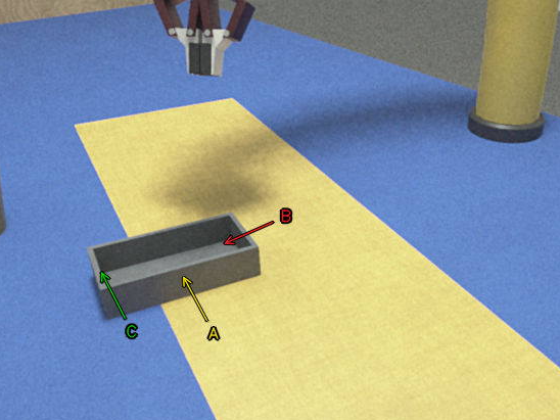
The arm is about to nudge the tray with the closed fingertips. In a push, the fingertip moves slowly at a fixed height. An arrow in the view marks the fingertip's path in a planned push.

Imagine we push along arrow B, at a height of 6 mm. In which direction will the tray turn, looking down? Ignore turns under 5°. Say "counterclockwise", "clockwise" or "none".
none
